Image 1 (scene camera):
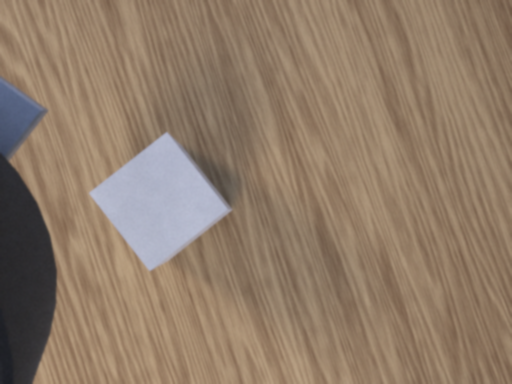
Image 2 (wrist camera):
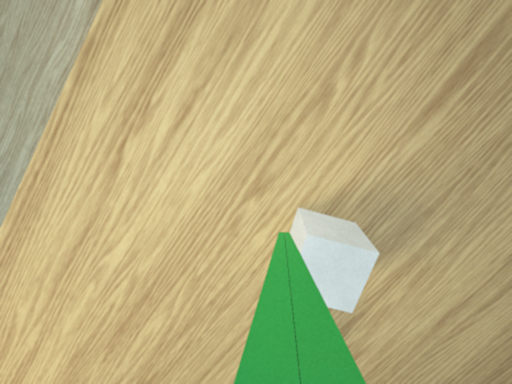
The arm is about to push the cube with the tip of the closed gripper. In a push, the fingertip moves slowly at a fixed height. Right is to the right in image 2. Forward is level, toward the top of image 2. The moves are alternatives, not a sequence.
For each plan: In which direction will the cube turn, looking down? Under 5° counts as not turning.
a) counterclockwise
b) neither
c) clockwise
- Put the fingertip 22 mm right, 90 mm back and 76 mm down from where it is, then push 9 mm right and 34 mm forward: b
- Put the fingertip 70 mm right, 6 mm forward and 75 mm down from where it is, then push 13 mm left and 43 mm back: c
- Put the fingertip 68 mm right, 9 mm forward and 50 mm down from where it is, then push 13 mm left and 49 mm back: c
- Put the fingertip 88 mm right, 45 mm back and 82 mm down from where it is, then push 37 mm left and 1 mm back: b
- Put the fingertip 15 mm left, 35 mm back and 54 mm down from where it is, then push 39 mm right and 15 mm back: a
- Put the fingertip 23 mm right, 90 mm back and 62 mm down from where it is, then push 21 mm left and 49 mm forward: c
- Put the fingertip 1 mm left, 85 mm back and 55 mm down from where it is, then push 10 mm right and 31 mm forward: c
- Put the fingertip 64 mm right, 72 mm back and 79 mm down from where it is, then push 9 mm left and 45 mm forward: a
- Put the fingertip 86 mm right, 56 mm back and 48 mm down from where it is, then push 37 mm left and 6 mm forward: b
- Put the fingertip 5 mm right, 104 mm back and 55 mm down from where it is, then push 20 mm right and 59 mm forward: c
